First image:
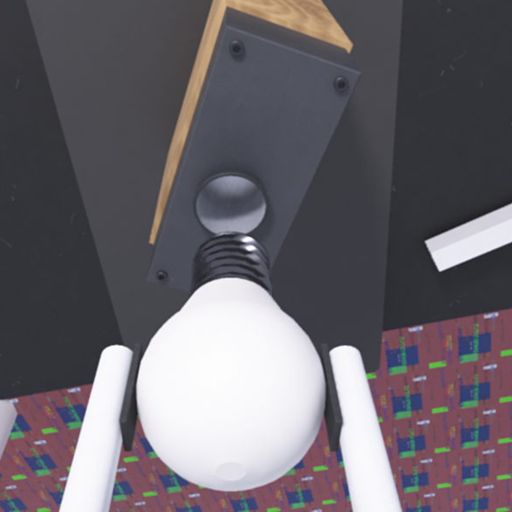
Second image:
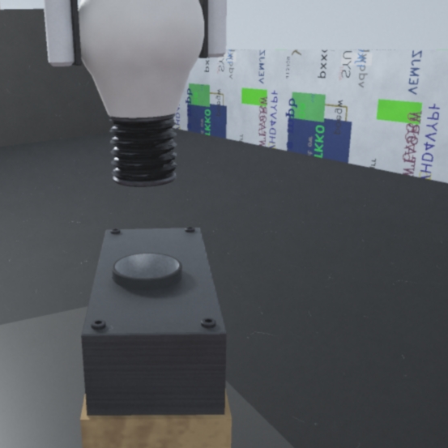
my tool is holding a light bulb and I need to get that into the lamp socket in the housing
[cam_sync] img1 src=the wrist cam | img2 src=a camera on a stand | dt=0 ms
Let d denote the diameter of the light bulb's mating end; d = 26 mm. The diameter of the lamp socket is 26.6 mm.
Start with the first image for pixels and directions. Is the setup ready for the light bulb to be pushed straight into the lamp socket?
Yes. It's lined up and straight, so guide it straight in.
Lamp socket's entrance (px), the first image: (230, 207)
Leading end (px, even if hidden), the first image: (231, 262)
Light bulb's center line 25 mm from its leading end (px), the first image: (231, 311)
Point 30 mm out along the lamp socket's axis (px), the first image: (231, 250)
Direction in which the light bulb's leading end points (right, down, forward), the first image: [0.00, -0.56, 0.83]
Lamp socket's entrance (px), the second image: (146, 265)
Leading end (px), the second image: (144, 179)
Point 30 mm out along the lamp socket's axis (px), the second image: (144, 195)
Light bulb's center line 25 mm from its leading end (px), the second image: (142, 115)
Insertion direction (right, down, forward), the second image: [0.04, 0.95, 0.32]
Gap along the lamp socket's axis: 36.6 mm
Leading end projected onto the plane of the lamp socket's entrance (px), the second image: (147, 265)
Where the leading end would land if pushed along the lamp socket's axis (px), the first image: (230, 207)
